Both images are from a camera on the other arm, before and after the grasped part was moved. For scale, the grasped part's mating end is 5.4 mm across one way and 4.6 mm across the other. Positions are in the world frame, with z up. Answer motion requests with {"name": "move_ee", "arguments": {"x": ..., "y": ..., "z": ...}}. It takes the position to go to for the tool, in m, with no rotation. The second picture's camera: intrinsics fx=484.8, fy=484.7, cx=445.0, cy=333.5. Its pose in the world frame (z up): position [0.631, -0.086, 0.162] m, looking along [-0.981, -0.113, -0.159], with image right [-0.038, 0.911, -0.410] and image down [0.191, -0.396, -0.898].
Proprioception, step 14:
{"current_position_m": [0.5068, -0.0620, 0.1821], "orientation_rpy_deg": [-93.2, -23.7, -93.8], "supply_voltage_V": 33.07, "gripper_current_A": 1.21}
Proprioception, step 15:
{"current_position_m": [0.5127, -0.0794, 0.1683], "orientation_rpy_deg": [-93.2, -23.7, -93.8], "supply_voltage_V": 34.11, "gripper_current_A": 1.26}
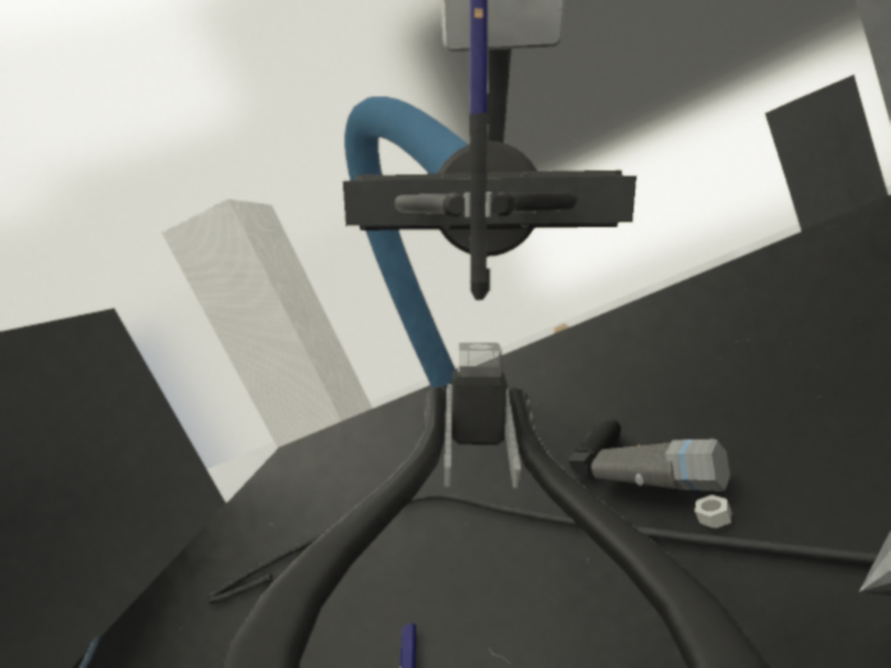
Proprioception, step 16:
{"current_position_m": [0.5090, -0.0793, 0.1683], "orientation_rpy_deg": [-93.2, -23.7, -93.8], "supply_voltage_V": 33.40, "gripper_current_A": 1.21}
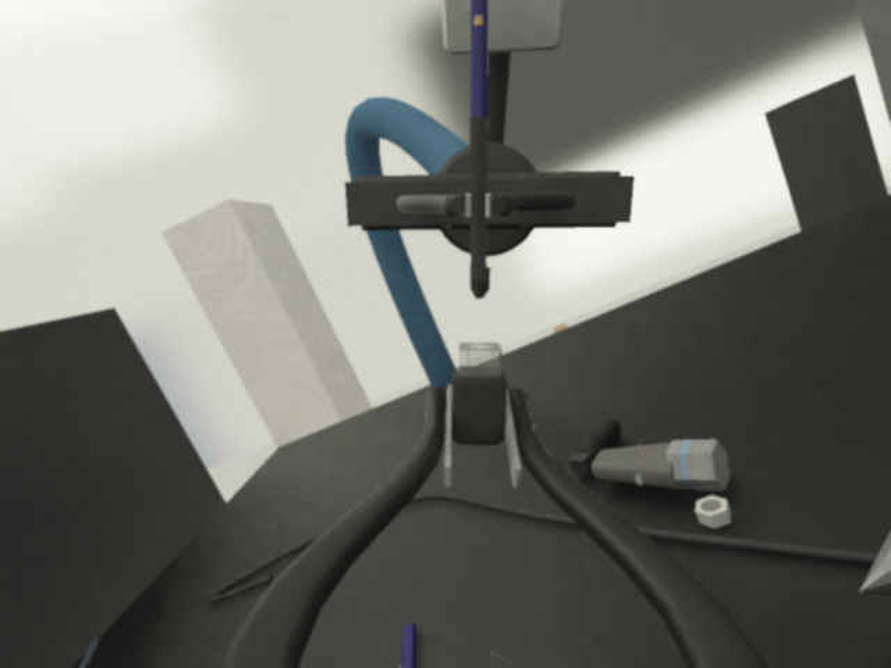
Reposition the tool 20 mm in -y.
{"name": "move_ee", "arguments": {"x": 0.5090, "y": -0.0993, "z": 0.1683}}

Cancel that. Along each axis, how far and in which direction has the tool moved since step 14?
[0.0022, -0.0173, -0.0138]
